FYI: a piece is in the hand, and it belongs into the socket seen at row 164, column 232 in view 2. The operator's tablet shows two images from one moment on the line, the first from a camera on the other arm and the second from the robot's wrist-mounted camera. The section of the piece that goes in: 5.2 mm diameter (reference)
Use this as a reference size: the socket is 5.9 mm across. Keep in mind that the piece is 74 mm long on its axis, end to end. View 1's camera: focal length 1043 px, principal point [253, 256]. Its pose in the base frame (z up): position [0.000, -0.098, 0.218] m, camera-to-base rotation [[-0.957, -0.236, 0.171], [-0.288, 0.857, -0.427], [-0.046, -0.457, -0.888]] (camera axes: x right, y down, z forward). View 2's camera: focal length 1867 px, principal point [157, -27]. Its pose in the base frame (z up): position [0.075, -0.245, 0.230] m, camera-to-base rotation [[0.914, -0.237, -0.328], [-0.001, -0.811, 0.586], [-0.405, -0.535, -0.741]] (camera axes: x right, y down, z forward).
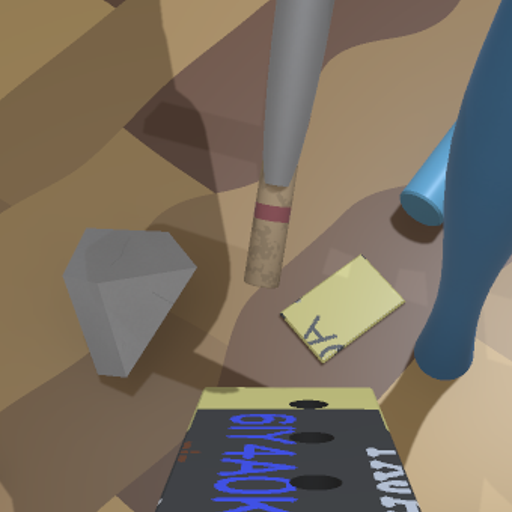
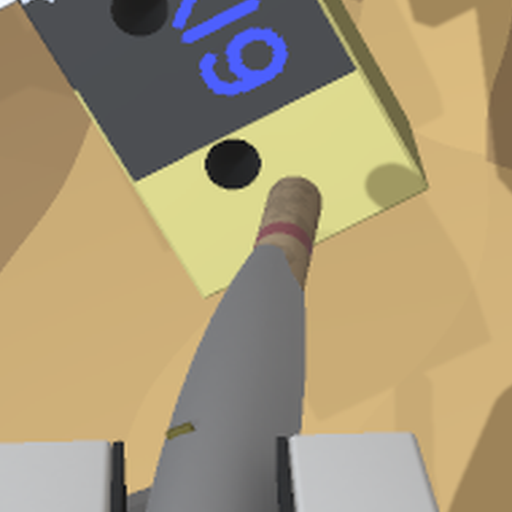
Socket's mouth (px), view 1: [308, 404]
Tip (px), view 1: [261, 284]
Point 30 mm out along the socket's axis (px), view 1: [308, 200]
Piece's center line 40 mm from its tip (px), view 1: [304, 4]
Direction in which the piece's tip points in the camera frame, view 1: [-0.15, 0.98, 0.16]
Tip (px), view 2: [295, 199]
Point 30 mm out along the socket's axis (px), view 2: [244, 308]
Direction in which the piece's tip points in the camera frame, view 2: [0.18, -0.34, 0.93]
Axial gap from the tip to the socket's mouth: 18.0 mm
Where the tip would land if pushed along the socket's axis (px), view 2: [284, 122]
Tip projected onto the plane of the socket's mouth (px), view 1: [261, 406]
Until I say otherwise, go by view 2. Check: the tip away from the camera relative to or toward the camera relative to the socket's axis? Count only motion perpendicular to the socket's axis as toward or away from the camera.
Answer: Toward
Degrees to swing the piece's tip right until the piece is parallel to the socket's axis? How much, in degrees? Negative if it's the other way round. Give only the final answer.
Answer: -10
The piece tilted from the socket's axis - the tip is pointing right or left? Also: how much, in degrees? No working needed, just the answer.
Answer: Right, 10°
